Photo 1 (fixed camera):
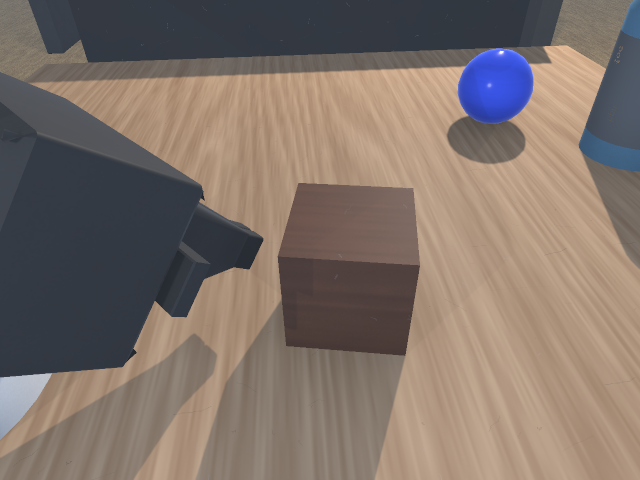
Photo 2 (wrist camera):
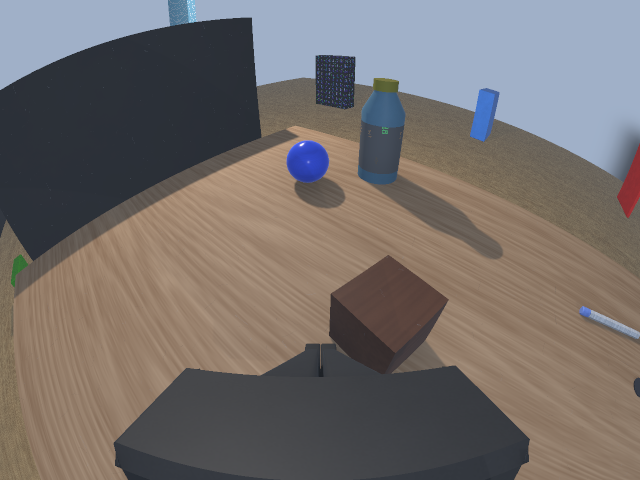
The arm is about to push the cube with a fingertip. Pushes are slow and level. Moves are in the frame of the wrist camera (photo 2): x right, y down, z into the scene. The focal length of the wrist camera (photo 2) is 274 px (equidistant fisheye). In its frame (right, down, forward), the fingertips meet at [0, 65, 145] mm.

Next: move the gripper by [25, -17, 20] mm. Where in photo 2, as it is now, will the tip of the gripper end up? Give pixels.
[360, 316]

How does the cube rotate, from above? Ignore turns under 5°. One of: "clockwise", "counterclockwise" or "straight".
clockwise
